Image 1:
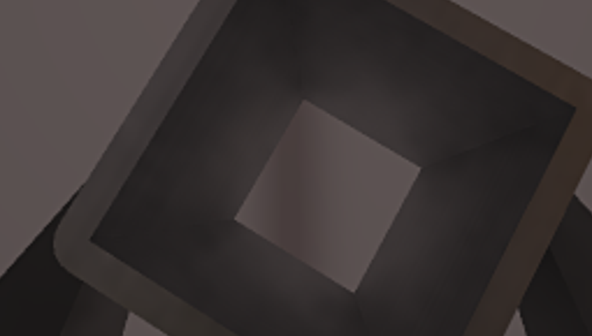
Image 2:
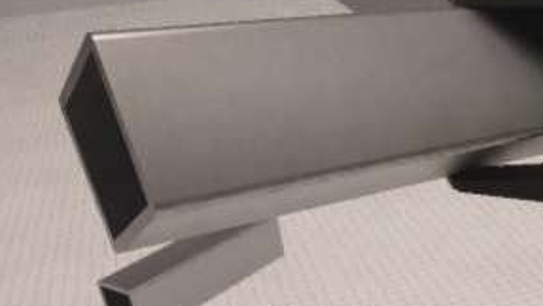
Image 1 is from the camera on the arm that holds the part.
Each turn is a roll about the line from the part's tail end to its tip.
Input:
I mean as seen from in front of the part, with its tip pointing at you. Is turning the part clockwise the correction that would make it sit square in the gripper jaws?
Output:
Yes
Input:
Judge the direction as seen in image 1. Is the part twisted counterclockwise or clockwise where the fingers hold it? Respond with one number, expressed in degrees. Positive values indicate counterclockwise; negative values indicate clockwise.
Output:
-31
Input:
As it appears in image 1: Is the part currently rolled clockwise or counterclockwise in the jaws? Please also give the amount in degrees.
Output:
Clockwise, 31°
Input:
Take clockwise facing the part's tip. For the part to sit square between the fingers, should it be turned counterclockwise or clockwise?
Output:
Clockwise
